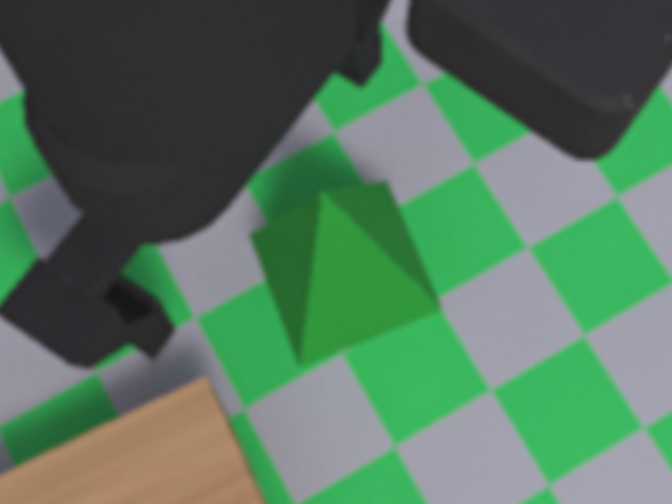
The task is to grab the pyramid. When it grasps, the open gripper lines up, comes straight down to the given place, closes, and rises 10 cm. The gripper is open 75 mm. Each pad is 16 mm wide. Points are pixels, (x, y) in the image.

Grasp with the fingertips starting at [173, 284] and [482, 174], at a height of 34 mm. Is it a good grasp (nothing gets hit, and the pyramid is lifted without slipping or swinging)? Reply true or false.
true
